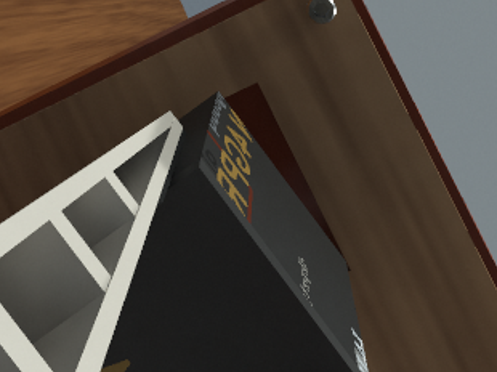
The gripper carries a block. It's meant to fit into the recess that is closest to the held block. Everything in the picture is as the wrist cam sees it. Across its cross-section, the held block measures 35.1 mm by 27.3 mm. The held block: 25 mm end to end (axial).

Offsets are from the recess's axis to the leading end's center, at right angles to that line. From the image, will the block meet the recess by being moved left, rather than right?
No
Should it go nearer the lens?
No
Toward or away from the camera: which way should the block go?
Away from the camera
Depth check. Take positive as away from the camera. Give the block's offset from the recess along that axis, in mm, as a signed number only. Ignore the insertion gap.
-3.4
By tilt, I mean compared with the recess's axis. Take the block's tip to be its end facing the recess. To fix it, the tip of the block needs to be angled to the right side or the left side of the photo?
It needs to be angled to the right side.
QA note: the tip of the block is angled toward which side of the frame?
Left
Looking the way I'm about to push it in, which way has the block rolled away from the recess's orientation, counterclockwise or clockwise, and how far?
Counterclockwise, 10°.
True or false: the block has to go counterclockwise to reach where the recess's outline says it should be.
False.
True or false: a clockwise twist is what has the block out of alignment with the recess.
False
